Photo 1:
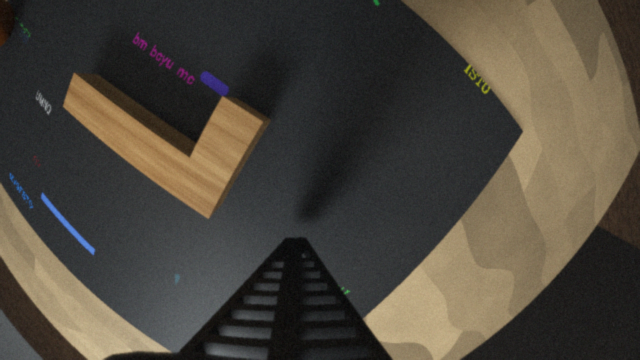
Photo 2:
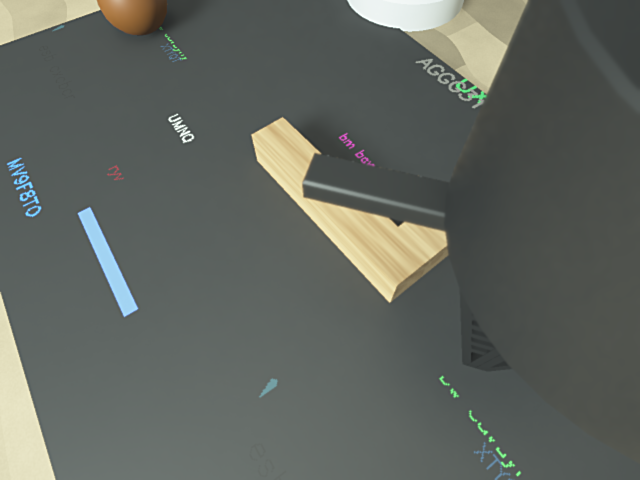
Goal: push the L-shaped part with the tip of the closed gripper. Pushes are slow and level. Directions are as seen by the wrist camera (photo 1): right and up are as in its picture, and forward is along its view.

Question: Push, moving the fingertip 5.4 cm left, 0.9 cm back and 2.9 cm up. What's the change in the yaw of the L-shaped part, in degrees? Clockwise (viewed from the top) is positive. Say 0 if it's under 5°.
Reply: 12

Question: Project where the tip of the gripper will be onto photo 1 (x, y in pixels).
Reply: (185, 182)

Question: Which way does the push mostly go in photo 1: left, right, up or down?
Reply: left

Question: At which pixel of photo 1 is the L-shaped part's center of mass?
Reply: (156, 135)

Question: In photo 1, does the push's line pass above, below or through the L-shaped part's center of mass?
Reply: Below it

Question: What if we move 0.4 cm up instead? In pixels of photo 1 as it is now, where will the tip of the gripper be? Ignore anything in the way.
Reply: (295, 232)

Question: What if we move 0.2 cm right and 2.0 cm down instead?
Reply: (300, 279)

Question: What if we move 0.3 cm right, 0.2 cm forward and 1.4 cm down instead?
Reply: (301, 267)

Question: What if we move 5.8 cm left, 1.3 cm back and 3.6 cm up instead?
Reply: (175, 167)
